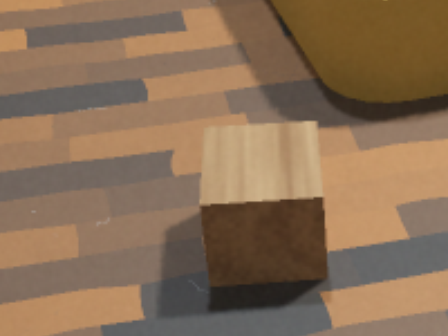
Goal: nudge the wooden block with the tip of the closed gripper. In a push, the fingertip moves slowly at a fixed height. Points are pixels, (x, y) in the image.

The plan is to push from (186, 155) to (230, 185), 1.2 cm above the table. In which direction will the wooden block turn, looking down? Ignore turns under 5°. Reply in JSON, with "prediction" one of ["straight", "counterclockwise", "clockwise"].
{"prediction": "straight"}
